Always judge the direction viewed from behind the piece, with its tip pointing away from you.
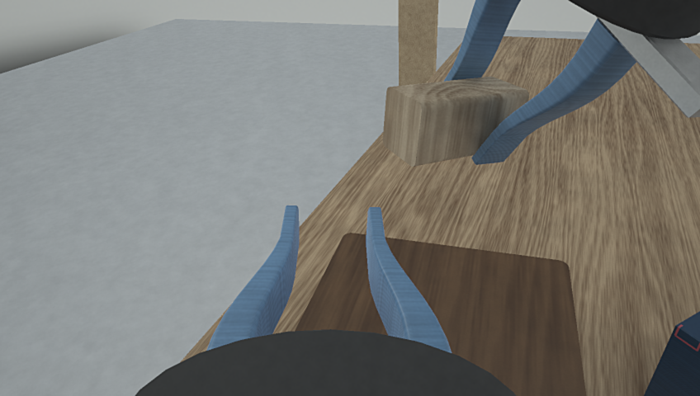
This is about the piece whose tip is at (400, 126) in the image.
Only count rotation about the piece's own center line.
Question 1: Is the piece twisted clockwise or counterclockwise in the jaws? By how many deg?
28 degrees clockwise
